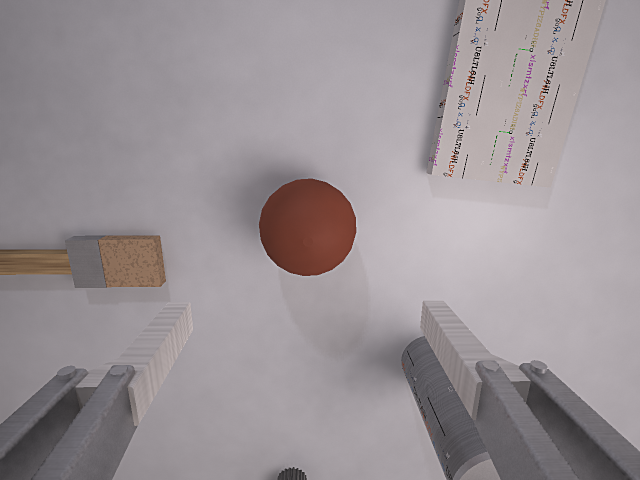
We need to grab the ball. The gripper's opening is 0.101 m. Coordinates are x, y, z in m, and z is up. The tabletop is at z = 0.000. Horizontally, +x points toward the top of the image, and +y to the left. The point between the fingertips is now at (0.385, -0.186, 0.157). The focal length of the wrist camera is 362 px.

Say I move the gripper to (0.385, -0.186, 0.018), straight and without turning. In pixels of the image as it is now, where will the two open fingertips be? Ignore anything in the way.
(244, 230) and (370, 230)

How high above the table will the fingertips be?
0.018 m

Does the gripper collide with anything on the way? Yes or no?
No
